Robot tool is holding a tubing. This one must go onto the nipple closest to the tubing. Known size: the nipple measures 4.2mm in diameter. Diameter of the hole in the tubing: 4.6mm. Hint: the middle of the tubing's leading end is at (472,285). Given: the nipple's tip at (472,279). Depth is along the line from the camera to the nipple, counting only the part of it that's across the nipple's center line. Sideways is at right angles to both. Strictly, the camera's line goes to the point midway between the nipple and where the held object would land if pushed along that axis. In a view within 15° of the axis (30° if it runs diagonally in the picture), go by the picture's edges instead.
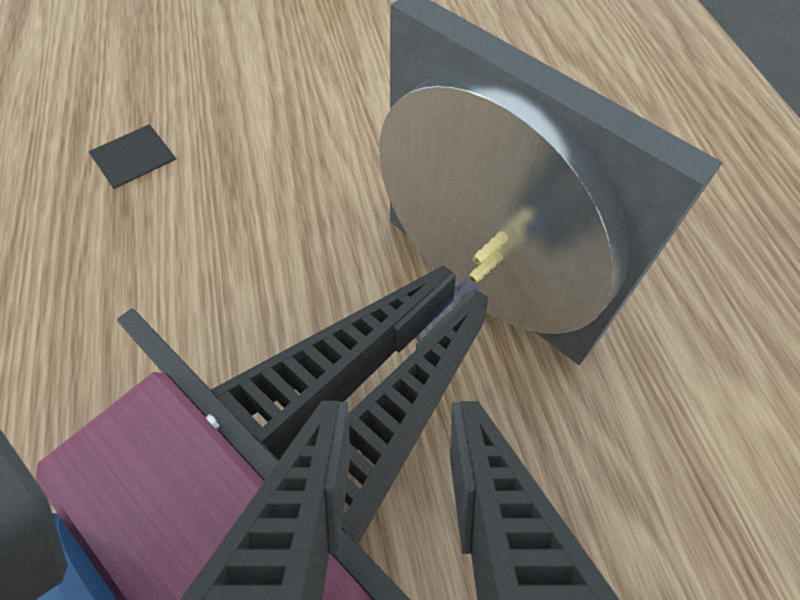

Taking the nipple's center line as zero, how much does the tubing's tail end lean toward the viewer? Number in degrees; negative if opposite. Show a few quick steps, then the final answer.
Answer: If it were straight, the tubing would be seen about 61° from end-on
It's seen about 72° from end-on
Its tail end leans 72 - 61 = 11° away from the viewer, so its leading end points toward the viewer
Answer: -11

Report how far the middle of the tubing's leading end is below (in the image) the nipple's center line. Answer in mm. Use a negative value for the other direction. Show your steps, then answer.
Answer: Leading end at (472,285), nipple at (472,279)
Gap along the axis ≈ 1.6 mm
Pushed straight on, it lands at (475,282)
Its miss has a component of 3.8 px toward the bottom of the picture
Scale that way ≈ 3.06 px/mm
Offset = 3.8 / 3.06 = 1.2 mm
Answer: 1.2

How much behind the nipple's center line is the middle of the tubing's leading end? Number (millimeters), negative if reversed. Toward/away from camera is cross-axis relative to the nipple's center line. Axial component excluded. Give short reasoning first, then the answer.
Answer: Leading end at (472,285), nipple at (472,279)
Gap along the axis ≈ 1.6 mm
Pushed straight on, it lands at (475,282)
Its miss has a component of 0.4 px toward the viewer
Scale that way ≈ 1.51 px/mm
Offset = 0.4 / 1.51 = 0.3 mm
Answer: -0.3
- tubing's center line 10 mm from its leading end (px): (452,306)
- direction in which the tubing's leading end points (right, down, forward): [0.68, -0.71, 0.21]
